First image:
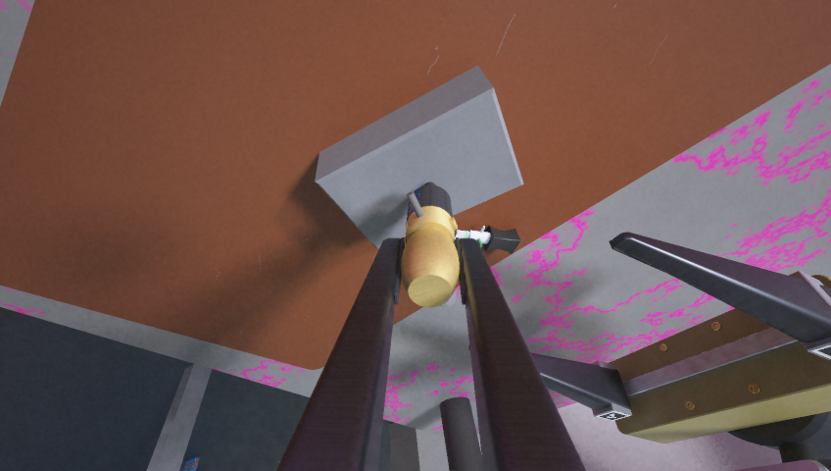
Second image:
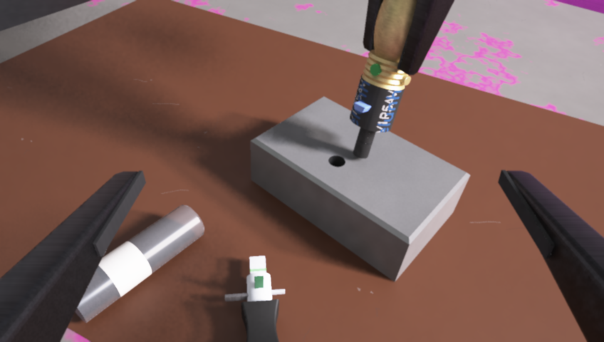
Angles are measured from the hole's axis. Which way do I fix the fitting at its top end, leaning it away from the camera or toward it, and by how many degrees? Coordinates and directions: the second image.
Toward the camera, 14°
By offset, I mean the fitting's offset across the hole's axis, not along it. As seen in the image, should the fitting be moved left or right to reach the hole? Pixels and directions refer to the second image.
Left
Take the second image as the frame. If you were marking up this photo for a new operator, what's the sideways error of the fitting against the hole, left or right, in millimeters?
Right, 9.7 mm
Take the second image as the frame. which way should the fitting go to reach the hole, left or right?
left
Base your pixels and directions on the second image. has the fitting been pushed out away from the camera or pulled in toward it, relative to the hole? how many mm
pushed out away from the camera, 4.9 mm
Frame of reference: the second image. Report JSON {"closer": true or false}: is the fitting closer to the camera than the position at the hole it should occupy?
{"closer": false}
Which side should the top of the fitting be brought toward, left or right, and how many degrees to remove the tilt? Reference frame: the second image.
Left, 5°
